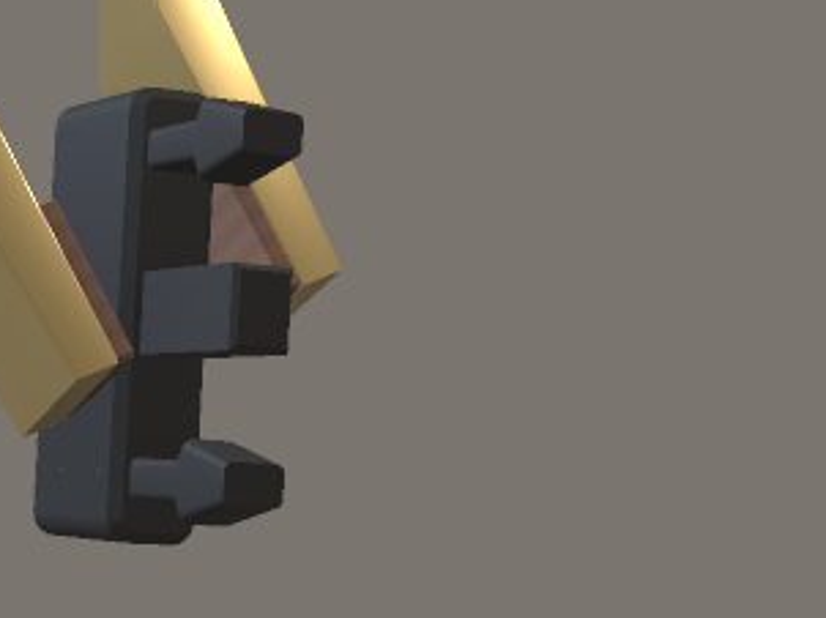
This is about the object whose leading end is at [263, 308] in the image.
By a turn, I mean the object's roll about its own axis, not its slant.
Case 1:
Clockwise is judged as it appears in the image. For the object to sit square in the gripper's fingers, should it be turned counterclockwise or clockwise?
counterclockwise
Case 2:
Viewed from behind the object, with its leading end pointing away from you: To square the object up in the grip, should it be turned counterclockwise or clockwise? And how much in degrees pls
clockwise, 24 degrees
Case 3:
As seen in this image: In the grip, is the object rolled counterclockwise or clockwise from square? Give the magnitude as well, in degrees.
clockwise, 24 degrees
